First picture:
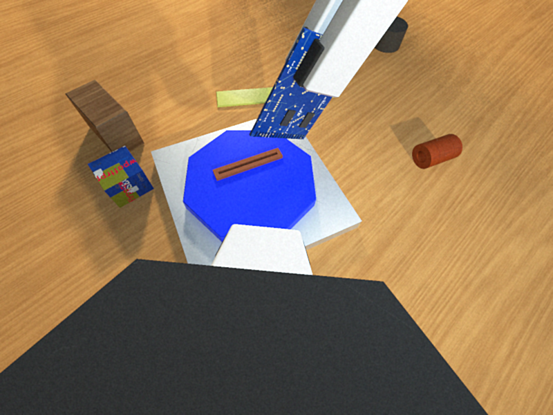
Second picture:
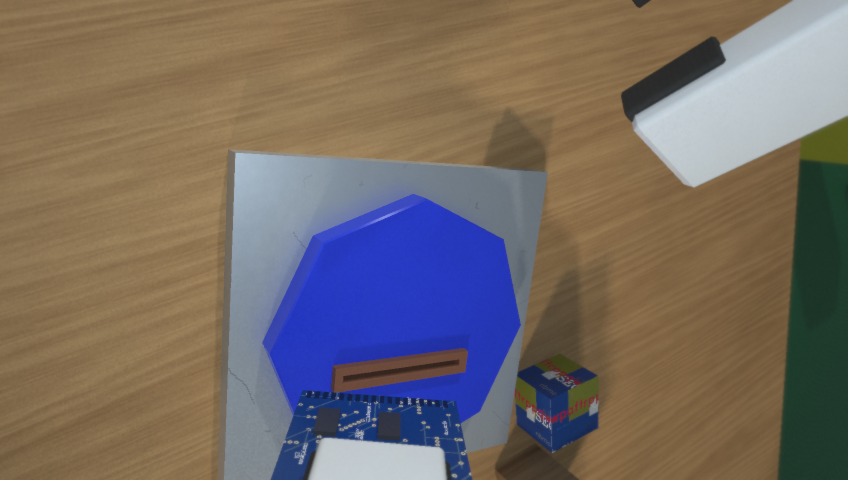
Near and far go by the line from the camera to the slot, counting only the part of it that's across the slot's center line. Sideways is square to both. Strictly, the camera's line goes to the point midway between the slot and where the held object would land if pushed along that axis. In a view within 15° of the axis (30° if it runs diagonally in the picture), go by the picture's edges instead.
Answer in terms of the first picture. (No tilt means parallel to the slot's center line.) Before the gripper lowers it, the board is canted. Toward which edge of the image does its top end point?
Right
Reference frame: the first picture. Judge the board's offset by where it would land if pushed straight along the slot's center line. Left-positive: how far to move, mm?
18 mm
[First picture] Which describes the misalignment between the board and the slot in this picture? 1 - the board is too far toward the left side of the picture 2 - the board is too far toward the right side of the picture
2
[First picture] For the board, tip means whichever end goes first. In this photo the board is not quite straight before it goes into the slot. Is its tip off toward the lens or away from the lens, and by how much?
Toward the lens, 11°
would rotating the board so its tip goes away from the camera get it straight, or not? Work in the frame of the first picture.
yes
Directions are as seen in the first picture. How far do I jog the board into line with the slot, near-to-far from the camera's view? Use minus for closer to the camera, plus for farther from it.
-3 mm
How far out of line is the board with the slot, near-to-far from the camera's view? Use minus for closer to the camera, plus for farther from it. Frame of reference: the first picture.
+3 mm
